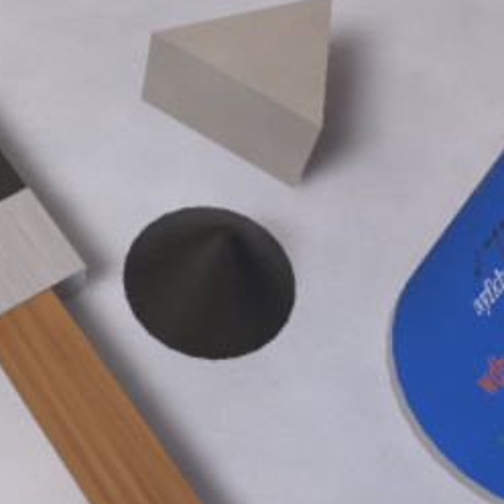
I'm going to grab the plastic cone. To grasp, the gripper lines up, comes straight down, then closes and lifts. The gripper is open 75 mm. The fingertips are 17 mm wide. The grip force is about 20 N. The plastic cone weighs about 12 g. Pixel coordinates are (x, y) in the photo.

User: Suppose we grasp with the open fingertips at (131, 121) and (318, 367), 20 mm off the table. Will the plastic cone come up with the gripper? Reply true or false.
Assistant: false
